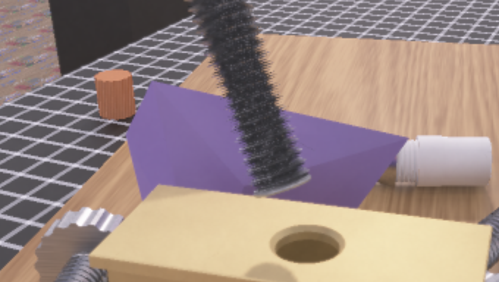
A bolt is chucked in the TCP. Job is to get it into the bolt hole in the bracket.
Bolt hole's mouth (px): [307, 243]
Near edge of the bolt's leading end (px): [279, 192]
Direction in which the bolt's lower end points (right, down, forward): [0.32, 0.94, 0.15]
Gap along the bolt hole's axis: 14.5 mm
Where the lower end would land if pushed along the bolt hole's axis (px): [284, 237]

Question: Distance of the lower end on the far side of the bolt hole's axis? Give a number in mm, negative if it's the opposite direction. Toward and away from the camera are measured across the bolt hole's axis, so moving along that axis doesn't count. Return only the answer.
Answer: 3.1

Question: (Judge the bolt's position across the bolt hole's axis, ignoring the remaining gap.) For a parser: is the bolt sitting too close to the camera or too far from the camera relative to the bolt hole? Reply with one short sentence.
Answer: It is too far from the camera.

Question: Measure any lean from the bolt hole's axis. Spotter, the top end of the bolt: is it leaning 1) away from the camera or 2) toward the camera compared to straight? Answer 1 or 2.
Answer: 1

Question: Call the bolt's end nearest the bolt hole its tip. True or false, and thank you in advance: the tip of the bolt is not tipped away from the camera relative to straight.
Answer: True

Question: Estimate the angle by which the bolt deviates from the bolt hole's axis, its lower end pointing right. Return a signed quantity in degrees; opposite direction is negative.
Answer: 18

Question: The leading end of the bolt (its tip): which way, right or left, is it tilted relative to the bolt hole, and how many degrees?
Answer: Right, 18°
